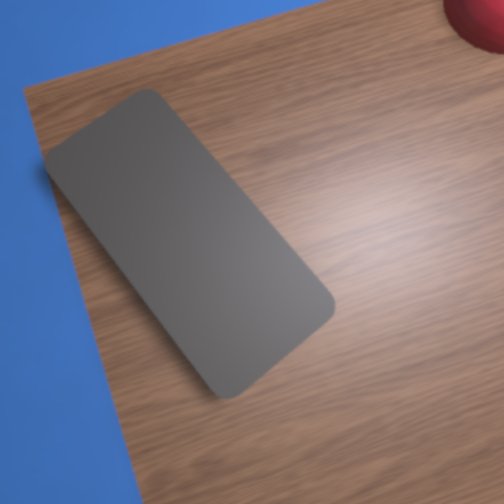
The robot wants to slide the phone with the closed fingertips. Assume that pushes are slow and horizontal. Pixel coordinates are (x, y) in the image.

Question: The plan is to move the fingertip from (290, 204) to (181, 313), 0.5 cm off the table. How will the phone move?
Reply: It slides, and turns clockwise by about 40° (seen from above).
